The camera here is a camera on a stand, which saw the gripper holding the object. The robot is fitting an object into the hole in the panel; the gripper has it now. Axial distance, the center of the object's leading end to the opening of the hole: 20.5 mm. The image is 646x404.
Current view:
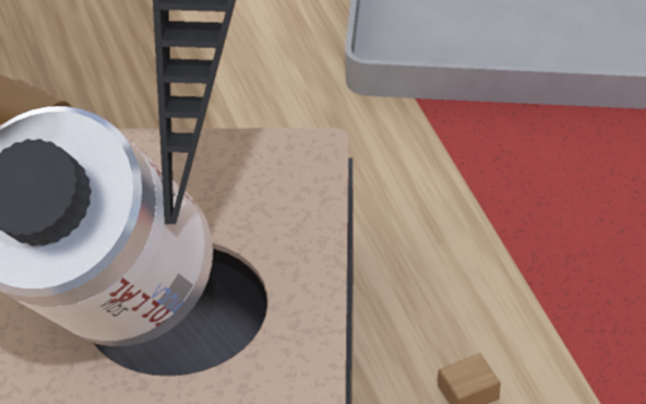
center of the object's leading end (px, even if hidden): (129, 260)
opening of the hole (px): (176, 305)
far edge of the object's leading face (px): (109, 187)
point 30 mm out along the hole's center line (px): (170, 244)
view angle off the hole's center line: 42°
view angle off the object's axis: 25°
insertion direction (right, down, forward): [-0.06, 0.75, 0.66]
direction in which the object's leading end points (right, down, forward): [0.14, 0.34, 0.93]
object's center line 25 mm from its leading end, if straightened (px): (122, 207)
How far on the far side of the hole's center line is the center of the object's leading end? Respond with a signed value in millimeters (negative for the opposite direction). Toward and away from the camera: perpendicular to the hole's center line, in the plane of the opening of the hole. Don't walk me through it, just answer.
4.0
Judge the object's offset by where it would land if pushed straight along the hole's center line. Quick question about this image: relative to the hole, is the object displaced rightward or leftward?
It's displaced leftward.
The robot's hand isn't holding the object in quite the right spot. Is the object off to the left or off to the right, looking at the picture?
It's off to the left.
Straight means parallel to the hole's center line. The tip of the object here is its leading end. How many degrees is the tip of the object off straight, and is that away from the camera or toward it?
26°, away from the camera
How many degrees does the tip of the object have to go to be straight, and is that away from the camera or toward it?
26°, toward the camera
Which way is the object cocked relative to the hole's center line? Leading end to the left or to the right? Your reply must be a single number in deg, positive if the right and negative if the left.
17
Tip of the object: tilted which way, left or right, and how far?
17° to the right
